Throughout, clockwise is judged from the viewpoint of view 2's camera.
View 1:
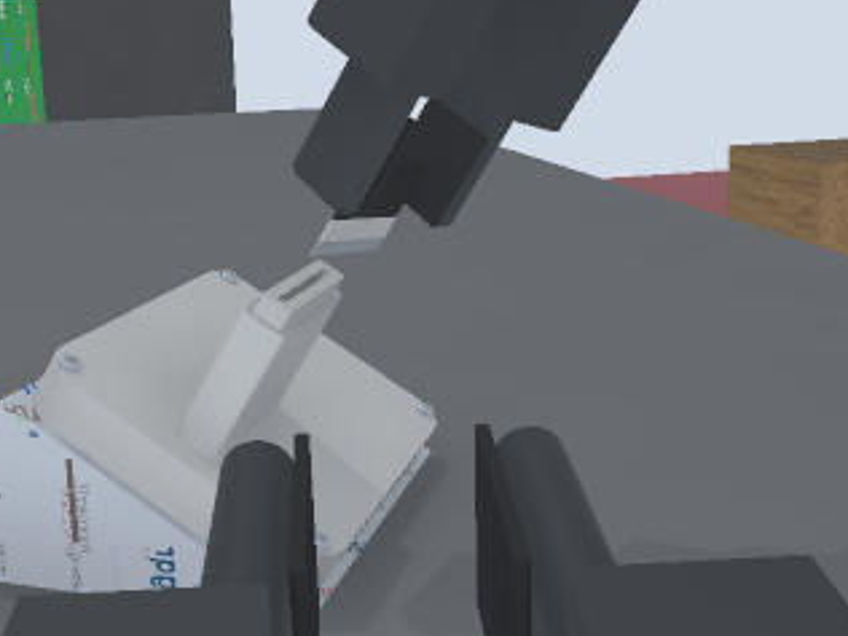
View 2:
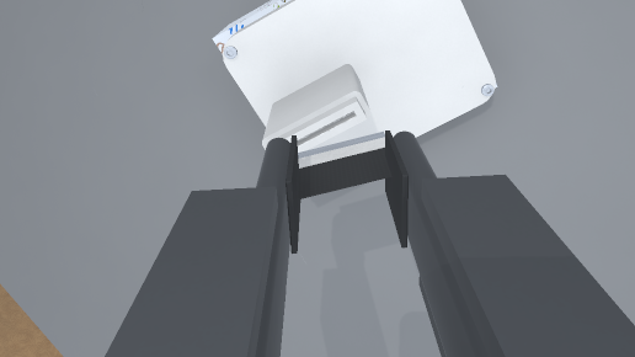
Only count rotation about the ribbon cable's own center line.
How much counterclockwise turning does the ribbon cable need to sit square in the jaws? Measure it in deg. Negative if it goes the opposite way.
-12
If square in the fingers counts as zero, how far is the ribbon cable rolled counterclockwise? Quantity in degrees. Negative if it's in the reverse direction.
12
